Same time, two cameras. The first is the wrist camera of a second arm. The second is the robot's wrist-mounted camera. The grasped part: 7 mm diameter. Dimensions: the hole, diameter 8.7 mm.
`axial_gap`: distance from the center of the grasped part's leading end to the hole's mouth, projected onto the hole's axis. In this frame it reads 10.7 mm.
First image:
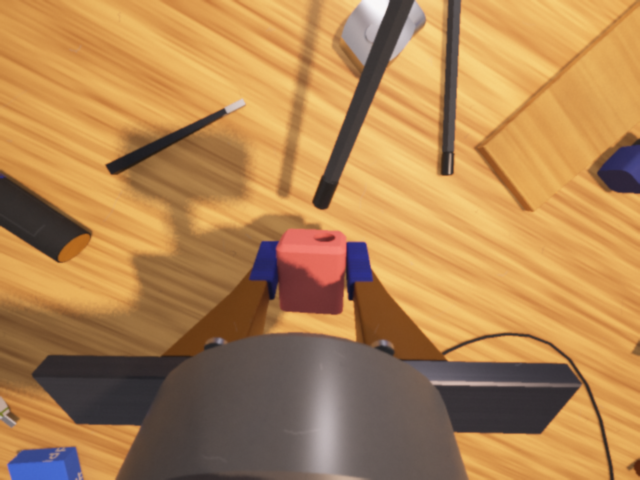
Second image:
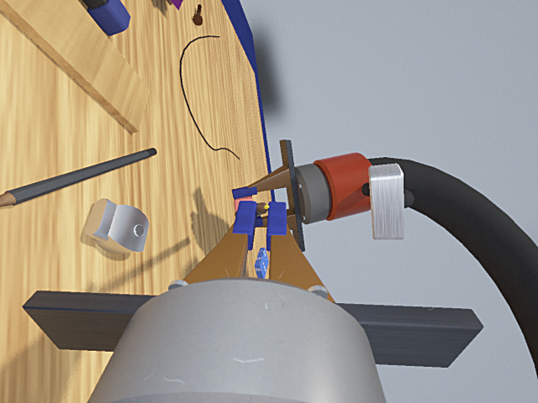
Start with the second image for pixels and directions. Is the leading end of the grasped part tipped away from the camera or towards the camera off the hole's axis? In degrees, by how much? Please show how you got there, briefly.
Leading end at (238, 214)
50 mm back along its center line: (244, 212)
If it were straight, that would be at (236, 235)
The difference has a component of 21.8 px towards the camera
At about 1.2 px/mm, that's 21.8 / 1.2 = 18.2 mm
Its tail end leans asin(18.2 / 50) = 21° that way, so its leading end points away from the camera
So: Away, 21 deg
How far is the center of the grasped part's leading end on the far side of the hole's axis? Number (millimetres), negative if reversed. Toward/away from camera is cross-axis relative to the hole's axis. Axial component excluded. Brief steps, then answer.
The second image: leading end at (238, 214), hole at (243, 208)
The first image: leading end at (319, 206), hole at (324, 237)
Let g be the gap along the axis, d the offset away from the second image's camera, and s the offset to the right in the second image
s ≈ -5.0 mm
In the second image it looks 6.4 mm out along the axis: 0.31 g + 0.95 d + 0.03 s = 6.4
In the first image it looks 12.1 mm out along the axis: 0.91 g + 0.1 d - 0.4 s = 12.1
Solving: g = 10.7 mm, d = 3.4 mm
So: 3.4
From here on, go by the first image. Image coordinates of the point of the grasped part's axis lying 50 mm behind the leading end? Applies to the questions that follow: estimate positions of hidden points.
(375, 67)
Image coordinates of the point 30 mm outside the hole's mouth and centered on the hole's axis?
(325, 158)
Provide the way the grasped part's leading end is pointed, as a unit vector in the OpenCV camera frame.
[-0.33, 0.75, 0.58]
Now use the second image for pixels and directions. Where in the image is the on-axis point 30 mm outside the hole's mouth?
(243, 218)
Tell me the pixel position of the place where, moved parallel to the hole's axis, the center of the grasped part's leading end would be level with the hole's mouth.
(238, 210)
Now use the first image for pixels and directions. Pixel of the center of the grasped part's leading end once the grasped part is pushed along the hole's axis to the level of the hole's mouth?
(319, 231)
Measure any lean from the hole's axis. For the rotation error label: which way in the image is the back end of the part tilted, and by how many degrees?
Right, 19°
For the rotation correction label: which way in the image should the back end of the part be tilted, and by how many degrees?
Left, 19°
